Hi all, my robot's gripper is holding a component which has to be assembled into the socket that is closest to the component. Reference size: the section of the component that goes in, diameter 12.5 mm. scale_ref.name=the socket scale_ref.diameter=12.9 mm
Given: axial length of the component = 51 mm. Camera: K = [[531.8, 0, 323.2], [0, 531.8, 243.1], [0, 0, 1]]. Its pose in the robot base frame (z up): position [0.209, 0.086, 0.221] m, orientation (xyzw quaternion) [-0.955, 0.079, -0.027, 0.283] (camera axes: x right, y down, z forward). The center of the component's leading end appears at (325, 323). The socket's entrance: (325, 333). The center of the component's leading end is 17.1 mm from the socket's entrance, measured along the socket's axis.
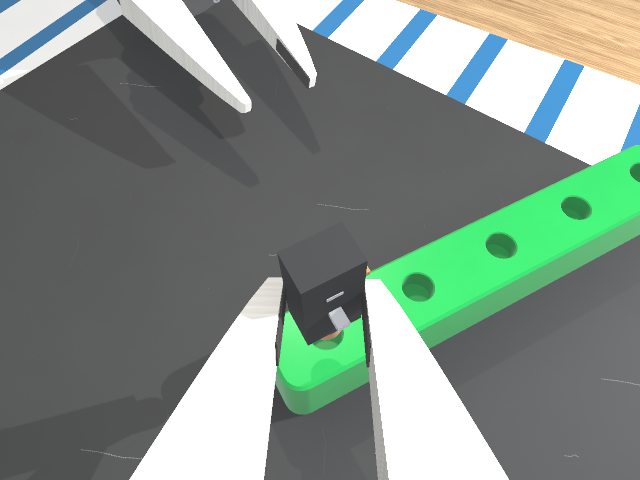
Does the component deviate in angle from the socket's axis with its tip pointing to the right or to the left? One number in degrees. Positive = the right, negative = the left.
1
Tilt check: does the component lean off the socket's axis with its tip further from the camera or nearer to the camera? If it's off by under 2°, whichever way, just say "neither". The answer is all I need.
further
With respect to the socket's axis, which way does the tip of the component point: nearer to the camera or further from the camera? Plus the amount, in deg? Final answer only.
4° further
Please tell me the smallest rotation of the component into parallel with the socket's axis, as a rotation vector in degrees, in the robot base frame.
[-4, 2, 0]
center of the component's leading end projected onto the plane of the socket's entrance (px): (324, 342)
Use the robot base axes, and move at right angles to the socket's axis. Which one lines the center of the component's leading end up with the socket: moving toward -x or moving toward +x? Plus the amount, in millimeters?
1 mm +x
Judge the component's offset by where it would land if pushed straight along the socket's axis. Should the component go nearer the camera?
No
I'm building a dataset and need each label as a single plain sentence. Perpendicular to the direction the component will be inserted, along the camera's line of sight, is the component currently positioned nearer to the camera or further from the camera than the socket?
It is positioned nearer to the camera.
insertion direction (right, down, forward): [-0.01, 0.55, 0.84]
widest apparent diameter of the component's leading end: 34 px
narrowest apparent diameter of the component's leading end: 32 px
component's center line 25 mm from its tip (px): (323, 295)
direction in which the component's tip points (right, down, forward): [0.02, 0.48, 0.88]
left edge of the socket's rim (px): (308, 332)
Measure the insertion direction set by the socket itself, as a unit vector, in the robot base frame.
[0.00, 0.00, -1.00]
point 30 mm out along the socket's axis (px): (326, 296)
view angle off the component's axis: 20°
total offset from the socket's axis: 4 mm
